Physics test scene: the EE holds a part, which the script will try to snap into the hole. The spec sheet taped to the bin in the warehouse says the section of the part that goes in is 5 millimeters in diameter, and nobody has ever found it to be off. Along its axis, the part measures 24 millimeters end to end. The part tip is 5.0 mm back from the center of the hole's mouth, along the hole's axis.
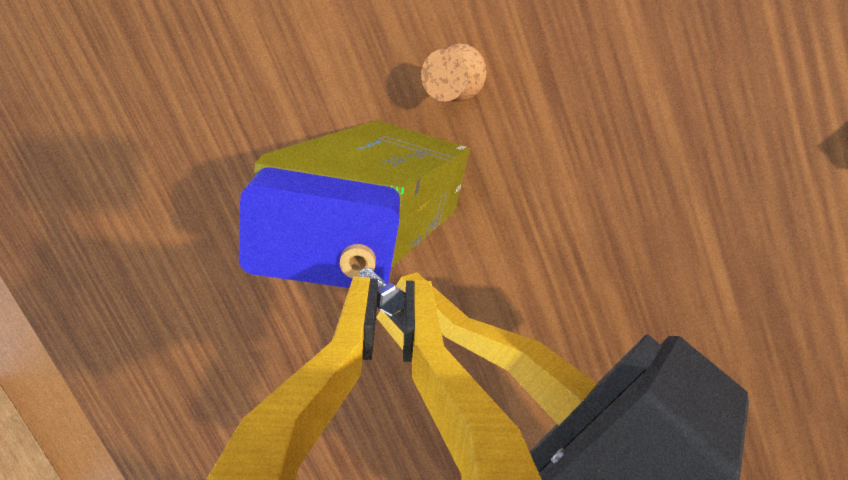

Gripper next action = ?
Tilt the part's rear end 21° to the left and 15° further from the camera, pivoting on its leading end. Shift the part 3 mm to the left and 1 mm nearer to the camera. Then push it straight in.
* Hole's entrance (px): (357, 264)
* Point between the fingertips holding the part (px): (391, 294)
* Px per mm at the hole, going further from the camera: 2.6
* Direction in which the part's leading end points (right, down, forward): [-0.43, -0.25, 0.87]
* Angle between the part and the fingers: 26°
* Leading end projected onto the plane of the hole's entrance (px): (367, 267)
